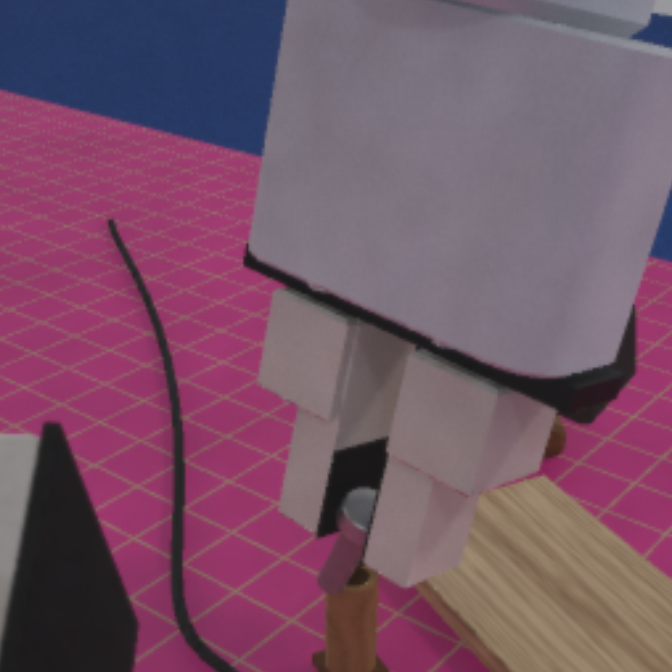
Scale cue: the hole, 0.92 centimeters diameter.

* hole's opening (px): [351, 575]
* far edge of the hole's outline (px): [351, 564]
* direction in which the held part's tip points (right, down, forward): [-0.33, 0.60, 0.73]

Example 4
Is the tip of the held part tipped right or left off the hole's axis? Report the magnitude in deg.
left, 17.8°
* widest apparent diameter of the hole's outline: 35 px
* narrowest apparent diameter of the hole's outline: 21 px

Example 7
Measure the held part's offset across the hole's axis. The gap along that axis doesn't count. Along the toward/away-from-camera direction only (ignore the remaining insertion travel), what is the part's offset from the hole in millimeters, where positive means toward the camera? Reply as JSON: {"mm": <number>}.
{"mm": 9.3}

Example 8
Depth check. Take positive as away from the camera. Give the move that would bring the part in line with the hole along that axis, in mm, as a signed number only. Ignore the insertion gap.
+9.3

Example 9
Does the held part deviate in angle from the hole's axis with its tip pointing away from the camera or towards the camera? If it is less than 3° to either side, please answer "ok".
away

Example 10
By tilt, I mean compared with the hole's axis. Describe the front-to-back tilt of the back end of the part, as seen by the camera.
Leaning toward the camera
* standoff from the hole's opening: 4.1 mm
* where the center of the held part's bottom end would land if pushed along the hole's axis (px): [330, 597]

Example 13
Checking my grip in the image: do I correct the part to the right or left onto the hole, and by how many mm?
Right, 5.5 mm
